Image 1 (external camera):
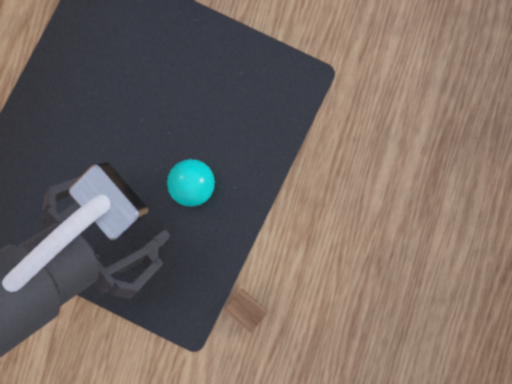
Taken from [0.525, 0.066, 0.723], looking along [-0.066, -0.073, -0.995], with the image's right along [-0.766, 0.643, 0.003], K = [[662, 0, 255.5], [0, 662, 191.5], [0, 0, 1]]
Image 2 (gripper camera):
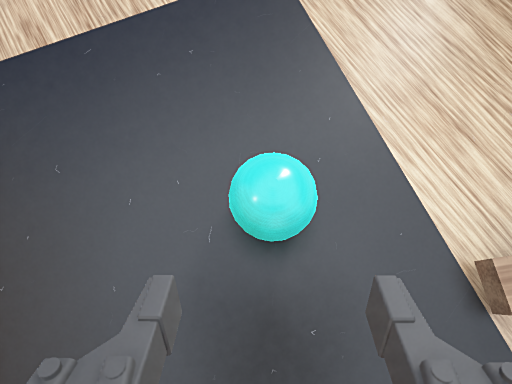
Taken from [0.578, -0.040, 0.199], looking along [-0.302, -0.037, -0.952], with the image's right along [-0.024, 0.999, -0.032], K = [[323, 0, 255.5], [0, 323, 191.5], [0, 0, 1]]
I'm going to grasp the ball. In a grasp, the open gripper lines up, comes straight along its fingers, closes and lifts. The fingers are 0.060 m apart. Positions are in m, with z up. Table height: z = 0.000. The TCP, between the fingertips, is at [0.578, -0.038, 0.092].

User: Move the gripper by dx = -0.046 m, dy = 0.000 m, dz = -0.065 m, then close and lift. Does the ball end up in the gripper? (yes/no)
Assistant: yes
